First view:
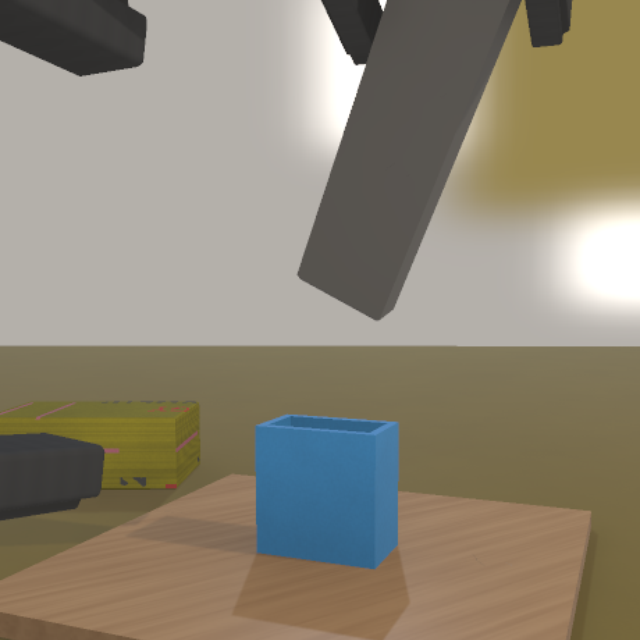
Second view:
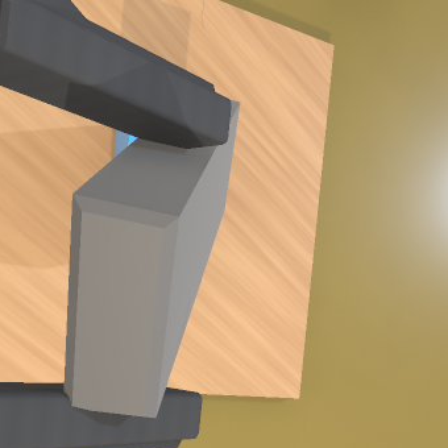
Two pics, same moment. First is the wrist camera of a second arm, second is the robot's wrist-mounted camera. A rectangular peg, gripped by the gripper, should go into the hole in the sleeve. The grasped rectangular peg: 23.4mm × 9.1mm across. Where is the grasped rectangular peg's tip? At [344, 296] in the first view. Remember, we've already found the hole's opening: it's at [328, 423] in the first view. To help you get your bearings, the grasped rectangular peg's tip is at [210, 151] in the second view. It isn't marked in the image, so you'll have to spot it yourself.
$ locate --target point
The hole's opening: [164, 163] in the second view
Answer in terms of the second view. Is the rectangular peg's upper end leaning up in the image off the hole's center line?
no
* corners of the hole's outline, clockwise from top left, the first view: [267, 424], [290, 416], [387, 423], [369, 432]
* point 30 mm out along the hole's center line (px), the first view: [327, 301]
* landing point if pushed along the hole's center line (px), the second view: [180, 177]

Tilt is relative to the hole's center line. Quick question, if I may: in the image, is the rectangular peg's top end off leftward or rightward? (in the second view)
It is off 19° leftward.
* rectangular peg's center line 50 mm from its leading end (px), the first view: [418, 96]
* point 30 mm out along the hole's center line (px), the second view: [190, 135]
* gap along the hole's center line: 31.4 mm
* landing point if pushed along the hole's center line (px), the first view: [344, 421]
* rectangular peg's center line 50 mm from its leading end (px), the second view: [173, 218]

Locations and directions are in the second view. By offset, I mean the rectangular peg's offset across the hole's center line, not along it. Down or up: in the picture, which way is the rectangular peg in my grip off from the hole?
down

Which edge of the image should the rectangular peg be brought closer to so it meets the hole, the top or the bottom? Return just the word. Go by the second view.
top
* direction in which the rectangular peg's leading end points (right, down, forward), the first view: [-0.35, 0.81, 0.48]

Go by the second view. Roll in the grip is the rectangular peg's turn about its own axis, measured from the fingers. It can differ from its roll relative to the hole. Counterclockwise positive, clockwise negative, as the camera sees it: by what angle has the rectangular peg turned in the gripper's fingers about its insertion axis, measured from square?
-4°
